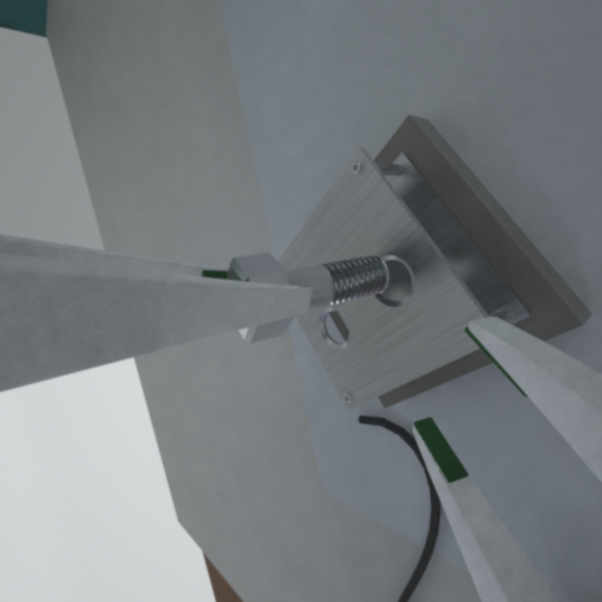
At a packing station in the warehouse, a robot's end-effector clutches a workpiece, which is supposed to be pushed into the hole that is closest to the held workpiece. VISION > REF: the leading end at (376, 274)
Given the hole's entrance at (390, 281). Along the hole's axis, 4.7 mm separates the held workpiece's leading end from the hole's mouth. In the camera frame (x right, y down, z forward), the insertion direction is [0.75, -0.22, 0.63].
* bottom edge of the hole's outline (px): (396, 301)
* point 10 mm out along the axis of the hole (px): (375, 286)
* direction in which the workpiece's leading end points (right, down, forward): [0.88, -0.19, 0.43]
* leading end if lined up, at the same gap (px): (383, 283)

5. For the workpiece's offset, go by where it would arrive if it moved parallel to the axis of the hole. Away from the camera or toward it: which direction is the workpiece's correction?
Toward the camera.
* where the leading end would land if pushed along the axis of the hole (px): (383, 272)

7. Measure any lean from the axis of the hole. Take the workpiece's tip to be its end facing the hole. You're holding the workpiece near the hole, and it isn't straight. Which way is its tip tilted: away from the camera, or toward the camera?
toward

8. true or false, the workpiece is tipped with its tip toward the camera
true
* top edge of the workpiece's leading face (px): (372, 256)

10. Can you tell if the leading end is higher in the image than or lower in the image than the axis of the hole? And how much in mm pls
4.3 mm higher
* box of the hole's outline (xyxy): [373, 260, 409, 302]
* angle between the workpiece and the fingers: 19°
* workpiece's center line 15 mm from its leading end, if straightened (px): (352, 281)
